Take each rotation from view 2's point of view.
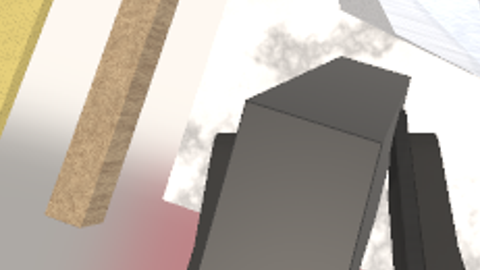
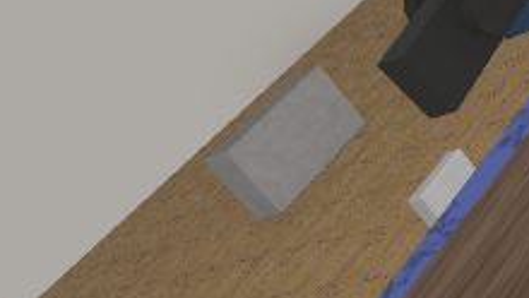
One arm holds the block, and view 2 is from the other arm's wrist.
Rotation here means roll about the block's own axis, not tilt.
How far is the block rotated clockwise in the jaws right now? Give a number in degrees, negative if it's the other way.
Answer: -16
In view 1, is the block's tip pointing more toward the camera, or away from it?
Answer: Away
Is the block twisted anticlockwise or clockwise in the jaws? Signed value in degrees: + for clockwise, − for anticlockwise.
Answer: -16
